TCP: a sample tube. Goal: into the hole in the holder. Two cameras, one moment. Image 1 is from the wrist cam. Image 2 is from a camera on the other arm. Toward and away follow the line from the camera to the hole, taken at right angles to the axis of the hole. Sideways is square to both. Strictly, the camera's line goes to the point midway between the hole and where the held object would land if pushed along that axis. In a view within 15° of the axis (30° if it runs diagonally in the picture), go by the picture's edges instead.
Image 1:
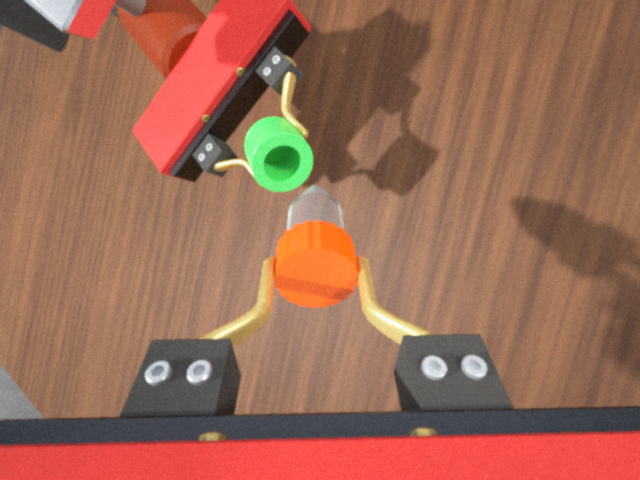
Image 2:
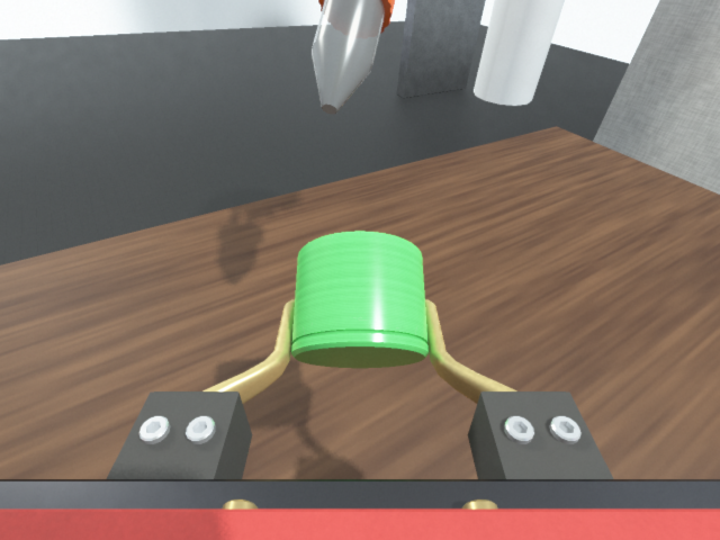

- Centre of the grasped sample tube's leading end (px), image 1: (314, 190)
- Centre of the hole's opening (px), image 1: (283, 164)
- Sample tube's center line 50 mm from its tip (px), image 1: (316, 279)
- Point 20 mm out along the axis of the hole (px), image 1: (291, 181)
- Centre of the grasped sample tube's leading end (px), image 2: (329, 109)
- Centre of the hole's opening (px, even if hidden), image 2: (359, 259)
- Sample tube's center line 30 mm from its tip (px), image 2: (350, 27)
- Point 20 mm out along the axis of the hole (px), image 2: (359, 196)
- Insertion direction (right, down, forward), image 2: [0.00, 0.93, -0.38]
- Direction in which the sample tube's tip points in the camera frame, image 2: [-0.21, 0.96, -0.19]
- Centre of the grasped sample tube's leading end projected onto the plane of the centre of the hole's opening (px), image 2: (323, 252)
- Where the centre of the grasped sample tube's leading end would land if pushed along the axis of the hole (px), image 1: (287, 145)
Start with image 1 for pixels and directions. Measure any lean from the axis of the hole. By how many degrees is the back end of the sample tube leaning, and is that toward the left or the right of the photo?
15°, toward the left.
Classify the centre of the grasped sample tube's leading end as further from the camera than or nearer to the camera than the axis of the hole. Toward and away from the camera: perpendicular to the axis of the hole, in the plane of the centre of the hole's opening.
Nearer
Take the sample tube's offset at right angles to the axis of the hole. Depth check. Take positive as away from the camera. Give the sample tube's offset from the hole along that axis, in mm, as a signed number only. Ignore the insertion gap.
-7.9
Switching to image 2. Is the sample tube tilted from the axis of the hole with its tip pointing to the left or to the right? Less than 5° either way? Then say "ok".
Left
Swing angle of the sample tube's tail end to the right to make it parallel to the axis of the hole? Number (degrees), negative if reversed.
-11
